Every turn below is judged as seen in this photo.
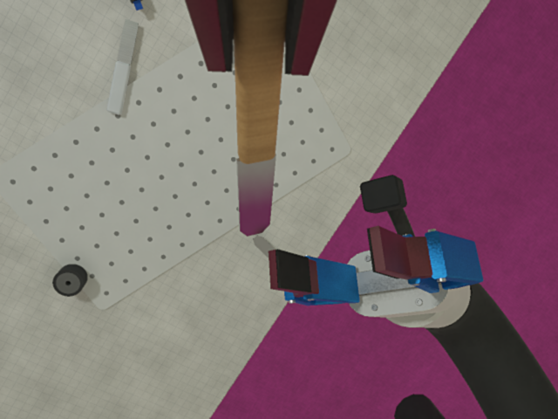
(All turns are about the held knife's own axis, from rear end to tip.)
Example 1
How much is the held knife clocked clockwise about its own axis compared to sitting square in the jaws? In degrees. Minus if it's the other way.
-16
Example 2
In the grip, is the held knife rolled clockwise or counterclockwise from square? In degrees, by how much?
counterclockwise, 16 degrees
